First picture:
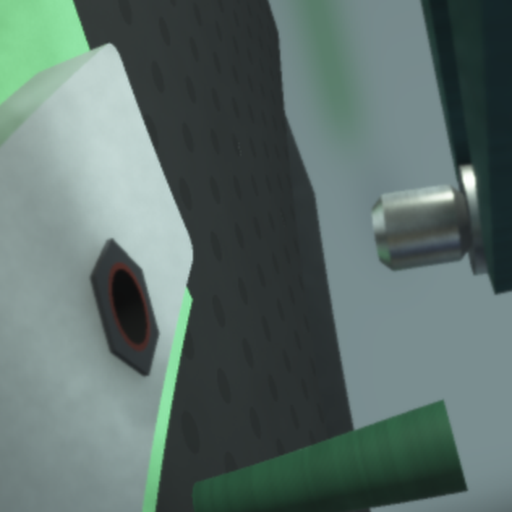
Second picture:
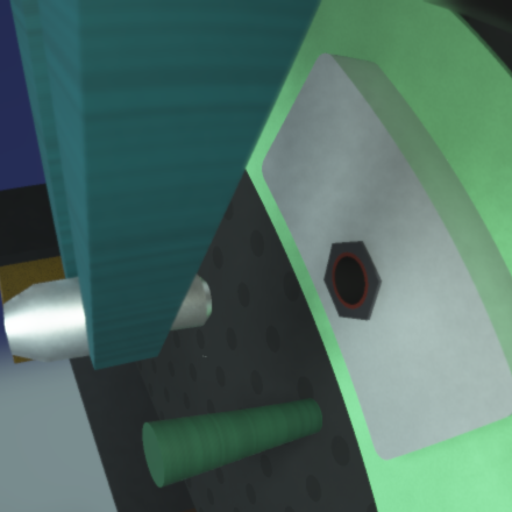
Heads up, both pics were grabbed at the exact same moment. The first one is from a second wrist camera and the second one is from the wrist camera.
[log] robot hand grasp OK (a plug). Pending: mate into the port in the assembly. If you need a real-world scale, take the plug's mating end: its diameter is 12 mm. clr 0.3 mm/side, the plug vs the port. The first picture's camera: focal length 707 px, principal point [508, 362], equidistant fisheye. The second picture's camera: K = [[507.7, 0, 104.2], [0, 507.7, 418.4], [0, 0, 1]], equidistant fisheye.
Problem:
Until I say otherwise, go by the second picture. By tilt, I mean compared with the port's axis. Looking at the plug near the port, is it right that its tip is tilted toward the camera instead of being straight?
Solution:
Yes
